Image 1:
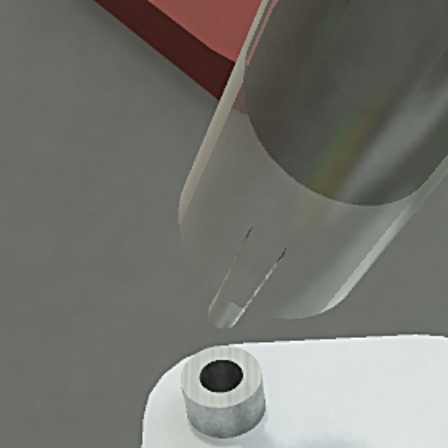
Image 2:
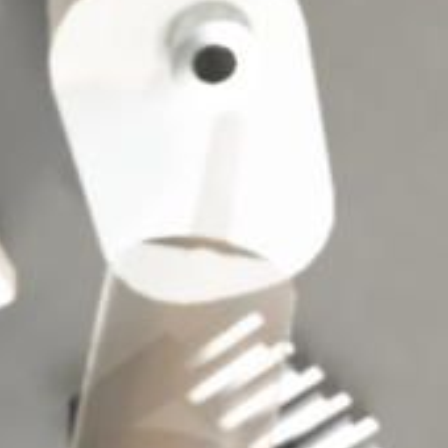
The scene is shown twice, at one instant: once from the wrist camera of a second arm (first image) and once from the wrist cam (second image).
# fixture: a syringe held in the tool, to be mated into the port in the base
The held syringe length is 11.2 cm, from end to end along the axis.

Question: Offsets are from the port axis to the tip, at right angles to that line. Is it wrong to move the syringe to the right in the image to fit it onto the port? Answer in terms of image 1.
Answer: Yes

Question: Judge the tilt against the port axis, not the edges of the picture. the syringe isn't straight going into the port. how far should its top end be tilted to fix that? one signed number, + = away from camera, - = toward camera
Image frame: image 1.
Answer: +21°

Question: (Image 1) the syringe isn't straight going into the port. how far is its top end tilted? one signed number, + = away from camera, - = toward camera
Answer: -21°

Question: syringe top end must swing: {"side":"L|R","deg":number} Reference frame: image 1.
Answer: {"side":"L","deg":18}
